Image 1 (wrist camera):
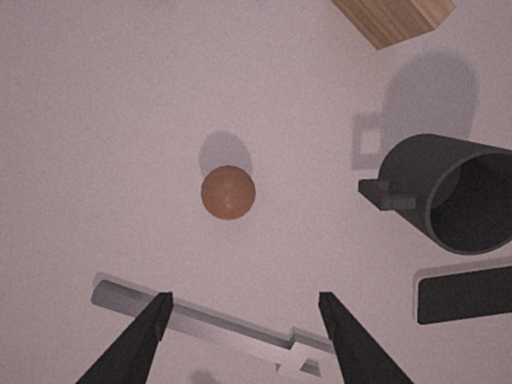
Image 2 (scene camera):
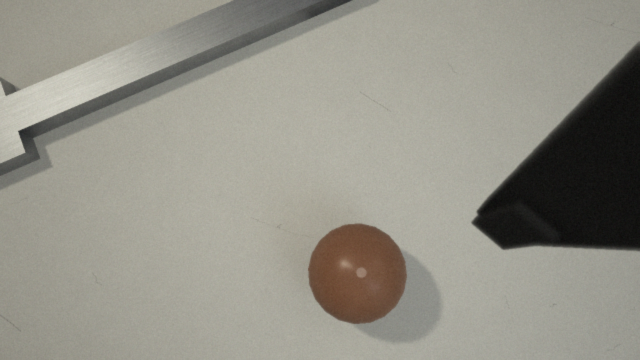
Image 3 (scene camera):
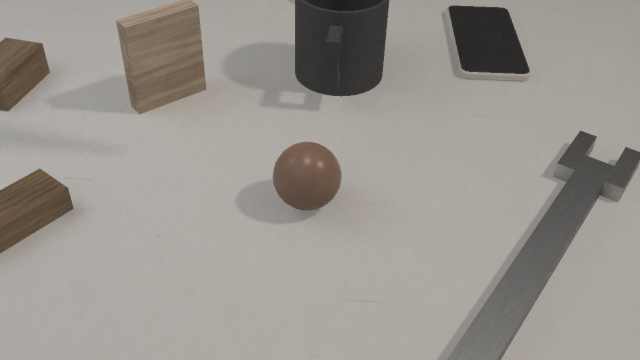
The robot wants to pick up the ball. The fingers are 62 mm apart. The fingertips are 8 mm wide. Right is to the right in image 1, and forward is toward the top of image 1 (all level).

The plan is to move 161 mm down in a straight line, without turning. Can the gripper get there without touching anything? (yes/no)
no
